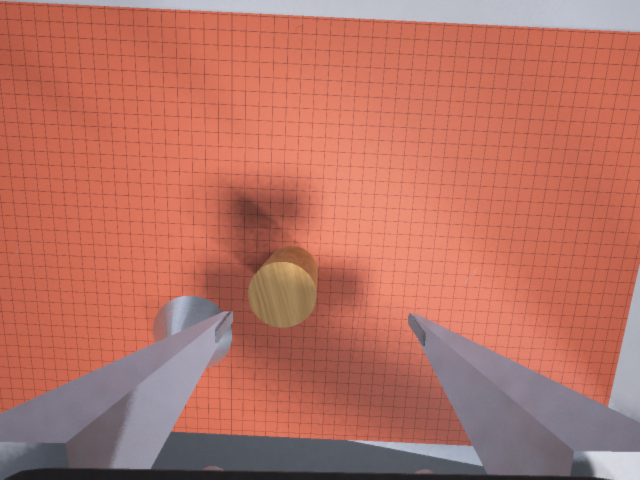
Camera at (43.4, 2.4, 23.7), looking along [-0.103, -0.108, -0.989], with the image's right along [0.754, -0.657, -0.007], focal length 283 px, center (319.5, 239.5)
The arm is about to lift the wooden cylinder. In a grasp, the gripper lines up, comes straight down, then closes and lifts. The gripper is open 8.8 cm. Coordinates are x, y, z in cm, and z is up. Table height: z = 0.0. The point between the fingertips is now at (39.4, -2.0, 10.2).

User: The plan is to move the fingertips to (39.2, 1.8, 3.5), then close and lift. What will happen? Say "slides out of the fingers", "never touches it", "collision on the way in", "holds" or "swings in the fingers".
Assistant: never touches it

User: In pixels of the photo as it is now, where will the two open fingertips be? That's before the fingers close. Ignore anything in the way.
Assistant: (223, 241) and (344, 243)
